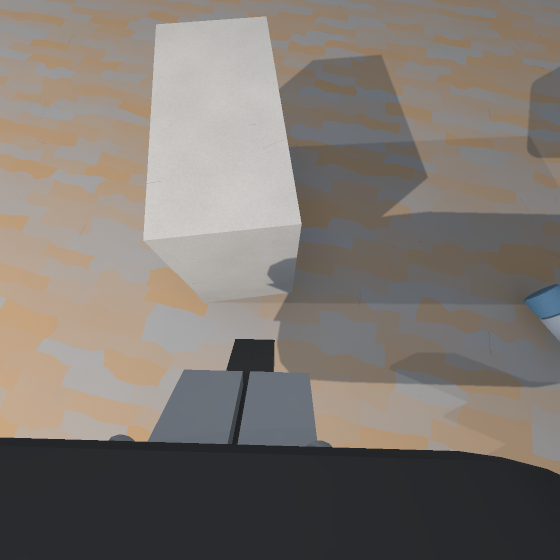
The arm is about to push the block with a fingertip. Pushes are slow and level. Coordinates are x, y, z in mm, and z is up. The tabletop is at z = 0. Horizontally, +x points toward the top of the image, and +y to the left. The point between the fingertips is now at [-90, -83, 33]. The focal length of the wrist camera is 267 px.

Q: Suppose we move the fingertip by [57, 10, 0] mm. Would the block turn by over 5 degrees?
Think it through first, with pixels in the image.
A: The push goes from [255, 349] to [238, 225].
In the image, it goes mostly up.
The center of mass is at [232, 175]. Projected to the push's height, it's at [233, 179].
The push's line passes through the center of mass.
Pushing up, through the center of mass, slides it with almost no turn.
Answer: No

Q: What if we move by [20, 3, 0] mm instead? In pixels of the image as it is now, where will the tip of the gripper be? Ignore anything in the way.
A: [249, 301]

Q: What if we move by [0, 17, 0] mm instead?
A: [214, 349]

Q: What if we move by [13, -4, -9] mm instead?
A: [266, 321]

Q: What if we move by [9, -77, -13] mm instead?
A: [427, 331]
